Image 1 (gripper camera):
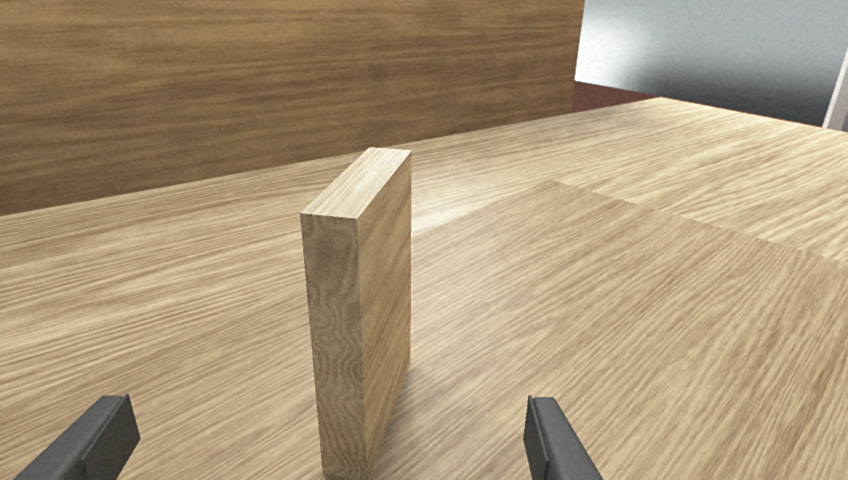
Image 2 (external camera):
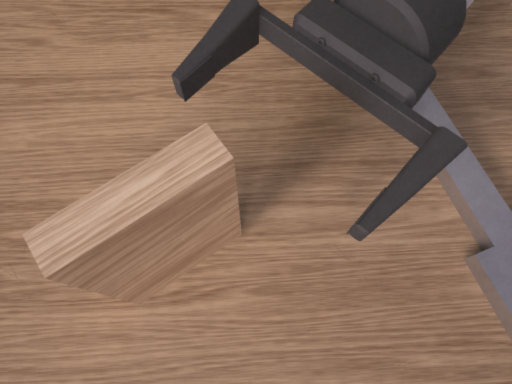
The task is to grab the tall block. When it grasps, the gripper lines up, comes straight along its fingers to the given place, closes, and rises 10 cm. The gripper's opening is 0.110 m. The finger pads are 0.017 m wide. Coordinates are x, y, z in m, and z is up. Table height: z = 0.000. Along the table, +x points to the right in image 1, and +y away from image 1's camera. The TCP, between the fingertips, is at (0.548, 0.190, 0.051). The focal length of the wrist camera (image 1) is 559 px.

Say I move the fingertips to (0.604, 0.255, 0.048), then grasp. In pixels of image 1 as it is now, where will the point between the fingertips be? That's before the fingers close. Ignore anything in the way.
(500, 304)

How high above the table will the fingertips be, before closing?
0.048 m

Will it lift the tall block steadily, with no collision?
No.

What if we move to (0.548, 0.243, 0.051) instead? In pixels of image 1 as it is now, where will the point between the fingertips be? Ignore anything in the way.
(353, 313)

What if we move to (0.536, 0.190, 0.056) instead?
(287, 402)

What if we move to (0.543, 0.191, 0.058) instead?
(310, 394)

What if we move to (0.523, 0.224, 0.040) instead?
(274, 371)

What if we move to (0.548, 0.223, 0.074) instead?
(343, 289)

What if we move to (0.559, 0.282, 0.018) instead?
(388, 328)
